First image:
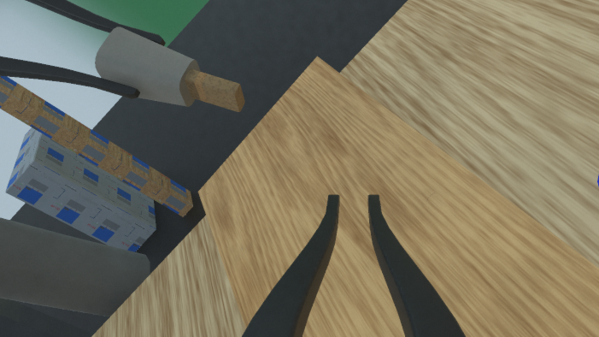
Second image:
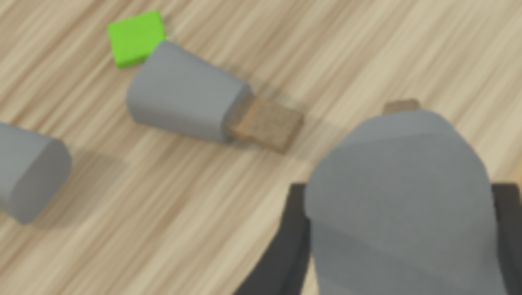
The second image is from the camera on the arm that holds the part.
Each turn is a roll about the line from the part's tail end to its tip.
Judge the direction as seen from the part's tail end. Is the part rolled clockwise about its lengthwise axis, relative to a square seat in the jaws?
No
